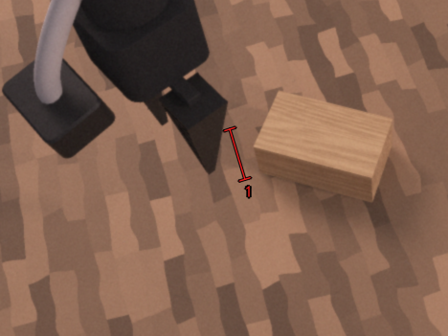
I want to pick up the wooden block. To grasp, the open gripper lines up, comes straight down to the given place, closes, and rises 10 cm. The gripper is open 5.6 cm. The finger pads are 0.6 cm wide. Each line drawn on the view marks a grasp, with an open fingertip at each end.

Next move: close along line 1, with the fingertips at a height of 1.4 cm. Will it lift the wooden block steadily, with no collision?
No.
